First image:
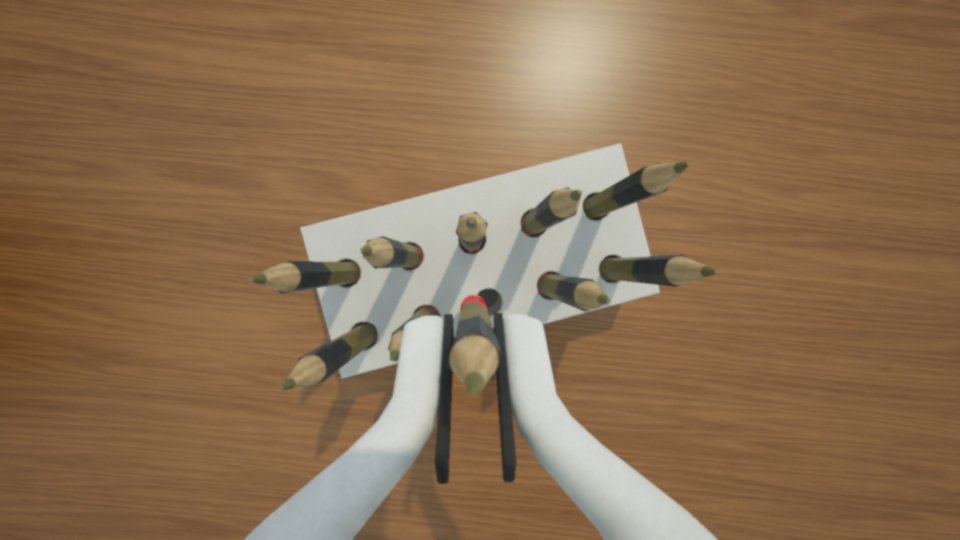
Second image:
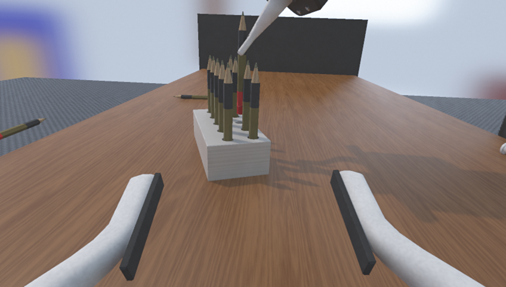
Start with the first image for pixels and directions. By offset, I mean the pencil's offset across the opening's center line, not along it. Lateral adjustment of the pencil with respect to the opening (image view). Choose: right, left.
Right
